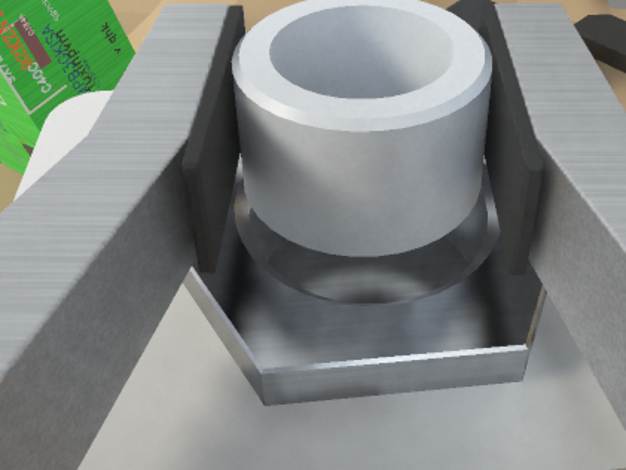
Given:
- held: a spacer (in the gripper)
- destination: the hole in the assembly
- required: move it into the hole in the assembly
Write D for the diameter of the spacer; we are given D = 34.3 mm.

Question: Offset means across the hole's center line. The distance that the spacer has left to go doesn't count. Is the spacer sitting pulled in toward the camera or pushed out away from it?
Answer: Pushed out away from the camera, 2.1 mm.

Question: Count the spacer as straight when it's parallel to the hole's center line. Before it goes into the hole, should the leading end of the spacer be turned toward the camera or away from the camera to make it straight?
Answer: away

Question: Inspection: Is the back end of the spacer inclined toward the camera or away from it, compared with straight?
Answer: The back end is inclined 2° away from the camera.

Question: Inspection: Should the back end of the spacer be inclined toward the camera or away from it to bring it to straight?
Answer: The back end should be inclined 2° toward the camera.

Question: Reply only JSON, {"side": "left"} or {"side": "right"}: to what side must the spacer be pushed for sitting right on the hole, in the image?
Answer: {"side": "right"}
